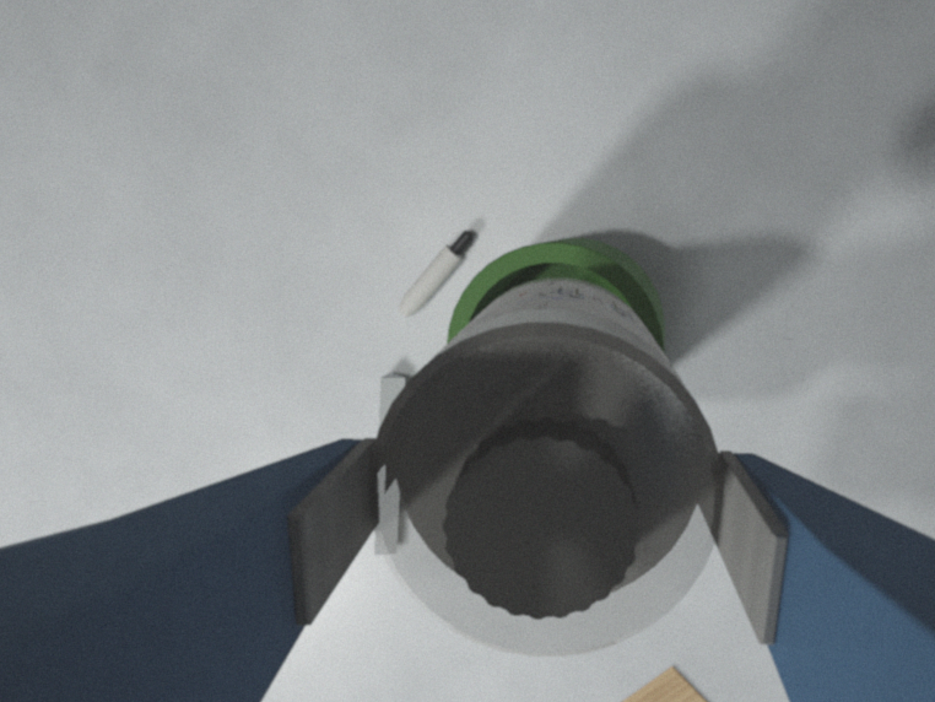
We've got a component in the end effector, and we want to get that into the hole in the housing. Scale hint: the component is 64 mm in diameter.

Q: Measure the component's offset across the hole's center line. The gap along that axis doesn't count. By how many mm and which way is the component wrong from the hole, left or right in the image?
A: 6.3 mm right
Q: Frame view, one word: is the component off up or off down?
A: down
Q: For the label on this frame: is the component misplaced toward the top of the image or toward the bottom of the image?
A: Bottom
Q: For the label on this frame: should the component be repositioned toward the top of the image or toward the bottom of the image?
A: Top
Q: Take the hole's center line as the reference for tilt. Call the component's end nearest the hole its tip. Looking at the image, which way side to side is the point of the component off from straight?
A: Left
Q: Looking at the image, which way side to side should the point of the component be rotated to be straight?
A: Right
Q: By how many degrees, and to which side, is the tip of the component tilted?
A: 7° to the left
